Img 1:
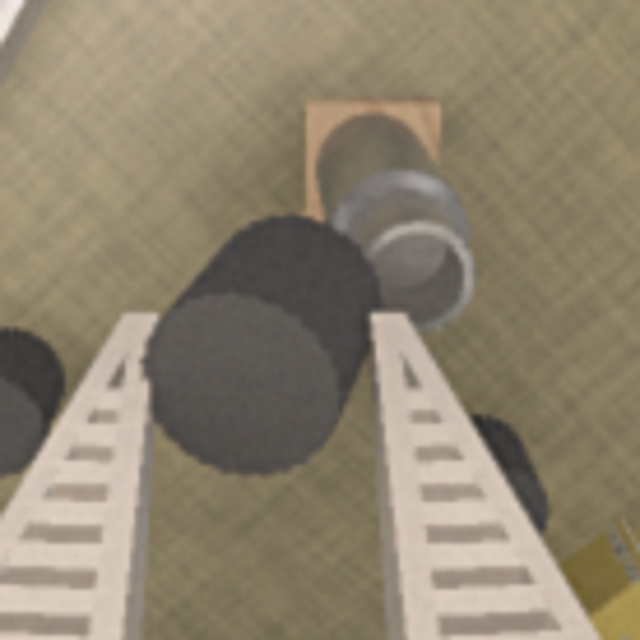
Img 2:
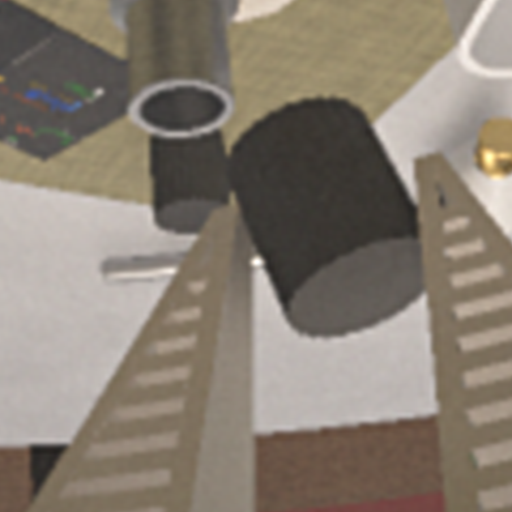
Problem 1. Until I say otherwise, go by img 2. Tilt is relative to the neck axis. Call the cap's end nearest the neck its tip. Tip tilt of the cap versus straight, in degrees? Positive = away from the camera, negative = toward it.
+9°
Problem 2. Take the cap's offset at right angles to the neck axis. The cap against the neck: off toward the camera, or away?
toward the camera
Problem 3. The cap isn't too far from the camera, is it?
No, it isn't.
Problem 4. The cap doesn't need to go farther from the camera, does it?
Yes, it does.
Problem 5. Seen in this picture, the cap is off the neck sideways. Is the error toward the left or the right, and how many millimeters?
Toward the right, 17 mm
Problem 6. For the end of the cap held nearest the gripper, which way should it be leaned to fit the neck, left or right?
left
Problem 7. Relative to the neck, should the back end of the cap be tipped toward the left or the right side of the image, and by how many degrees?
Toward the left side, 13 degrees
